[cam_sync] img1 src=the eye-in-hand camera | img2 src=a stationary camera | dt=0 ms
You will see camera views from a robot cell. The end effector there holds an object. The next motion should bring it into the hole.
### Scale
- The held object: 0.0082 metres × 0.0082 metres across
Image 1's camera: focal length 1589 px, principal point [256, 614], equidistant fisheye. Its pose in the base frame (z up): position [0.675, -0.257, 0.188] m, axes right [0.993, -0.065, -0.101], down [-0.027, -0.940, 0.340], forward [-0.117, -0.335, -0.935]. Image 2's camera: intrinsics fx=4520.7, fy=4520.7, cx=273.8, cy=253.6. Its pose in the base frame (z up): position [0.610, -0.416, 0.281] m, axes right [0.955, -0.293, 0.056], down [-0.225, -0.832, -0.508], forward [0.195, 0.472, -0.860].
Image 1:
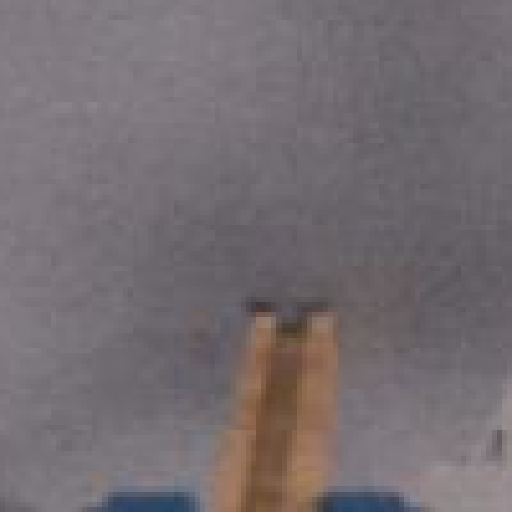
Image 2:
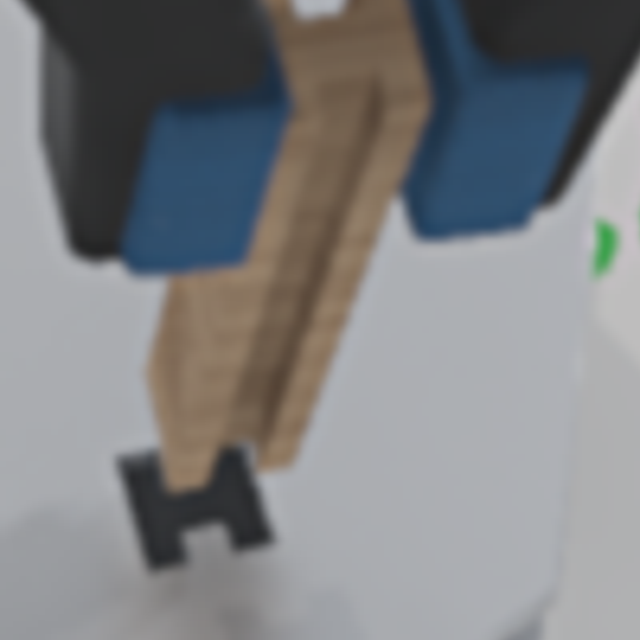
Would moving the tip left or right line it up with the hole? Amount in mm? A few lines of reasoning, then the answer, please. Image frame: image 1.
Tip at [294, 351], hole at [288, 342]
Gap along the axis ≈ 9.3 mm
Pushed straight in, it lands at [300, 335]
Its miss has a component of 11.8 px right
Scale that way ≈ 9.09 px/mm
Offset = 11.8 / 9.09 = 1.3 mm
Answer: 1.3 mm left

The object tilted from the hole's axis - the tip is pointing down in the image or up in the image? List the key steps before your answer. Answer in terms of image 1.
Tip at [294, 351]
30 mm back along its center line: [275, 468]
If it were straight, that would be at [266, 414]
The difference has a component of 55.4 px down in the image
At about 11.23 px/mm, that's 55.4 / 11.23 = 4.9 mm
Its back end leans asin(4.9 / 30) = 9° that way, so its tip points up in the image
Answer: up
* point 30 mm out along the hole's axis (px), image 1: [262, 399]
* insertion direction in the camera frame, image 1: [0.10, -0.34, 0.93]
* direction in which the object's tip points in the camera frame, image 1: [0.08, -0.49, 0.87]
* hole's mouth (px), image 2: [195, 500]
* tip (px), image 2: [218, 420]
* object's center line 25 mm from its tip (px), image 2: [262, 280]
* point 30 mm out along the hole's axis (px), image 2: [215, 271]
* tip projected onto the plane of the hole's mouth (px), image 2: [212, 486]
